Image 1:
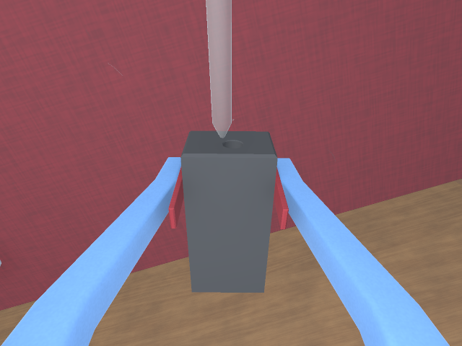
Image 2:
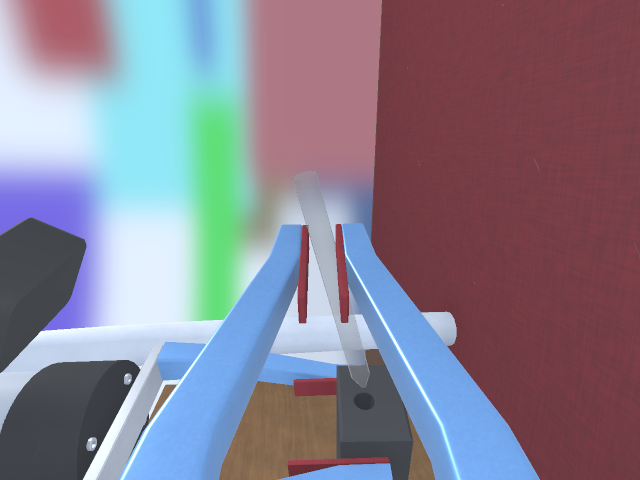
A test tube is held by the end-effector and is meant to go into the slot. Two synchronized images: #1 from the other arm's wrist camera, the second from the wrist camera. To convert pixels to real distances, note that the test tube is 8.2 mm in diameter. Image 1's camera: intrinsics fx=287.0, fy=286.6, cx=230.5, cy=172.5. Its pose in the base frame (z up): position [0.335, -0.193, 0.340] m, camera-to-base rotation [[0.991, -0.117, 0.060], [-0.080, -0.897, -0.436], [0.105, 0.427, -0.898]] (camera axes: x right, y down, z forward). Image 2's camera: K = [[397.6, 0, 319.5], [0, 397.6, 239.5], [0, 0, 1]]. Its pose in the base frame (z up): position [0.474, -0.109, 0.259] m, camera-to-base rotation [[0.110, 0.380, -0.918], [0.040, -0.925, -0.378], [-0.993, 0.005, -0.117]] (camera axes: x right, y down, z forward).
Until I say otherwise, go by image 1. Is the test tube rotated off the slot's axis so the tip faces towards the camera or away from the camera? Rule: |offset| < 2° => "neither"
away
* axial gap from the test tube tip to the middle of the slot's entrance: 4 mm

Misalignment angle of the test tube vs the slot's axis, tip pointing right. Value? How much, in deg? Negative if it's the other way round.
1
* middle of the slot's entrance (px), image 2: (364, 400)
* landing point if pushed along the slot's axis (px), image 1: (222, 144)
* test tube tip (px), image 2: (363, 386)
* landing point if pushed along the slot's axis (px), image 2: (363, 391)
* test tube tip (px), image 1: (222, 136)
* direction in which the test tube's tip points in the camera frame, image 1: [0.00, 0.74, 0.68]
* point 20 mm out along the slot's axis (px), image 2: (366, 366)
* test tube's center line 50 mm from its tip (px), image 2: (337, 293)
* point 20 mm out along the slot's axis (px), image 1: (233, 99)

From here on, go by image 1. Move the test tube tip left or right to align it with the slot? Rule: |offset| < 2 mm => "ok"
right

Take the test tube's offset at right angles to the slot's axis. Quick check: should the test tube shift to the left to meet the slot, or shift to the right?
It should shift to the right.
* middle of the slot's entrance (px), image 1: (232, 144)

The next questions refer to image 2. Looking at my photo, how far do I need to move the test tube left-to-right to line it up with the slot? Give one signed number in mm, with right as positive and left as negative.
+1 mm

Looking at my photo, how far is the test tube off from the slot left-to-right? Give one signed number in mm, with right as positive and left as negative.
-1 mm

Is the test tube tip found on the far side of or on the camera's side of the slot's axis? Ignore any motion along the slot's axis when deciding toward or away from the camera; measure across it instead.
far side

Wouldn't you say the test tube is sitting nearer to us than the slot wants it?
No
